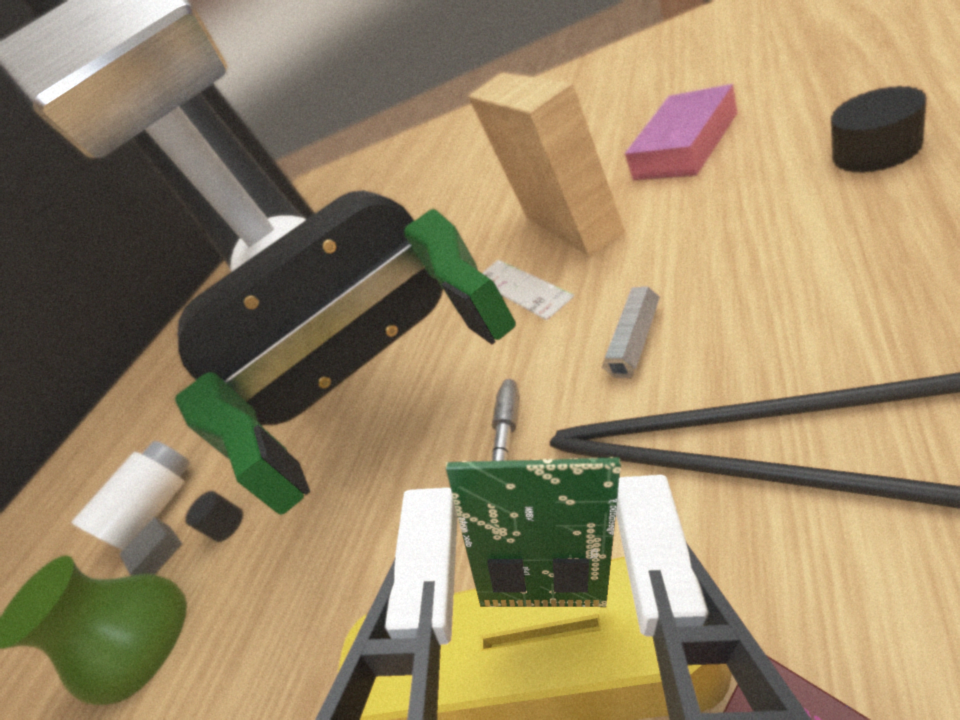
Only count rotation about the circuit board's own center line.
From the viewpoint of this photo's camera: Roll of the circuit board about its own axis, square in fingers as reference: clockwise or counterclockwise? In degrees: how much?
clockwise, 3 degrees
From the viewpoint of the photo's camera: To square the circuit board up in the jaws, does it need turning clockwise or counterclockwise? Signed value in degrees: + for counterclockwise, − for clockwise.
3
